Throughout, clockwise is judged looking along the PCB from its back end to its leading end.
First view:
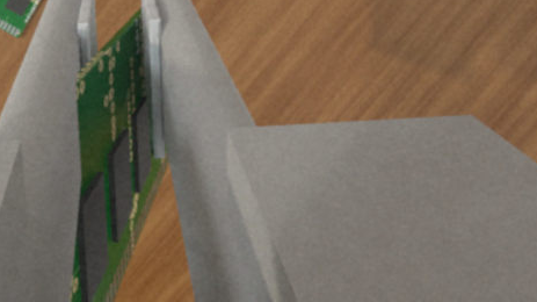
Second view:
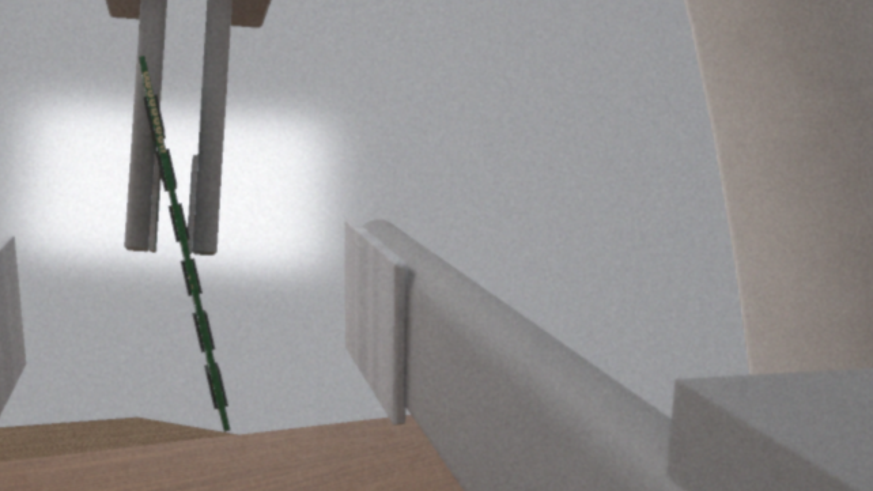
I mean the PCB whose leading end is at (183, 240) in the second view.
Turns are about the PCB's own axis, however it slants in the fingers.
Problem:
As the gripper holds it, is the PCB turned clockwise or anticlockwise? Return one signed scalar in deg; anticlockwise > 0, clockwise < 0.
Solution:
-16
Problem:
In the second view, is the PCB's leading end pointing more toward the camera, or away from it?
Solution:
toward
